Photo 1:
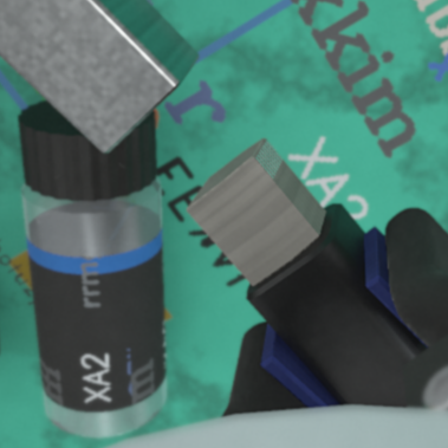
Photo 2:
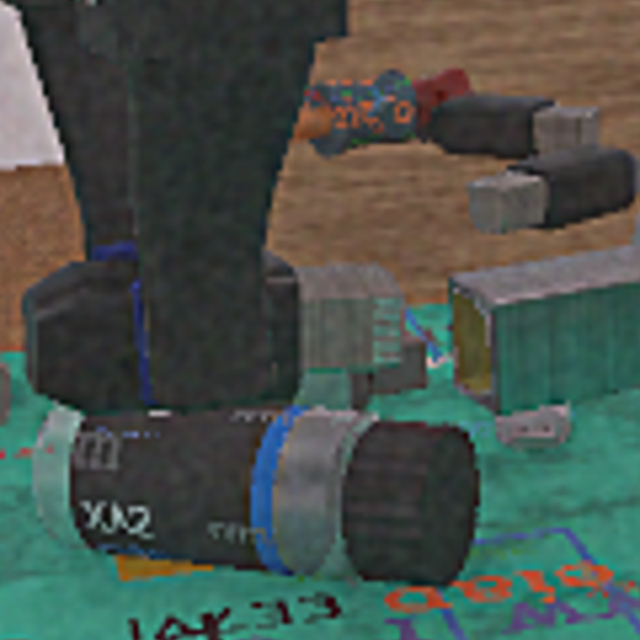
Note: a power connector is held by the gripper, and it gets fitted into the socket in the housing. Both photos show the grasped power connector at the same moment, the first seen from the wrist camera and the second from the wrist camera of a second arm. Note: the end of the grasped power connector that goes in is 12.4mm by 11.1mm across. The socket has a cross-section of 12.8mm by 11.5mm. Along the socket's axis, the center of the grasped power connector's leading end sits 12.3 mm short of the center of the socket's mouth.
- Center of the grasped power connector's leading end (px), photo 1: (227, 169)
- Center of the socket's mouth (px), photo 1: (155, 103)
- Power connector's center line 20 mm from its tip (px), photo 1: (320, 279)
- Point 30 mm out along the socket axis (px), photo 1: (302, 249)
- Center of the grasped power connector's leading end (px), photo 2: (390, 319)
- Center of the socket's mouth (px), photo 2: (471, 345)
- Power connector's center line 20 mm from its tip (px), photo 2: (237, 328)
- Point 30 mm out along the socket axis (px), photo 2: (255, 384)
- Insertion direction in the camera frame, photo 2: [0.89, -0.16, 0.42]
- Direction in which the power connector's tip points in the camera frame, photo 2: [0.92, -0.06, 0.40]
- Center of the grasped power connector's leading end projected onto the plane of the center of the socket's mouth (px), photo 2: (479, 303)
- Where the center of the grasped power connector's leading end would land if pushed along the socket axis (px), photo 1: (160, 103)
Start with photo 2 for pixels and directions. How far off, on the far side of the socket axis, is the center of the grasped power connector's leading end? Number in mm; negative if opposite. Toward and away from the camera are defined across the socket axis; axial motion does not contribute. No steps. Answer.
-5.0
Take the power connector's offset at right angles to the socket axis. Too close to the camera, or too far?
Too close.
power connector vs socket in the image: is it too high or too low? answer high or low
high
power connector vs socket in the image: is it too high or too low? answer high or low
high
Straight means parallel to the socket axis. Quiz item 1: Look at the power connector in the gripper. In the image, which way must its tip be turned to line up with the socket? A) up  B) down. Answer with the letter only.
A
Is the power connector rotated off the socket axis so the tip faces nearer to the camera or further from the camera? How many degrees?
1.5° nearer
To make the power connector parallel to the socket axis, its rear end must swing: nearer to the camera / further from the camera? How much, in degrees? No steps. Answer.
1.5° nearer
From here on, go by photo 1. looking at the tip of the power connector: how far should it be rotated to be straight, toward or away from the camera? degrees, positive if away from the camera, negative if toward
-3.7°
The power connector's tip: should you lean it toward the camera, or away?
toward
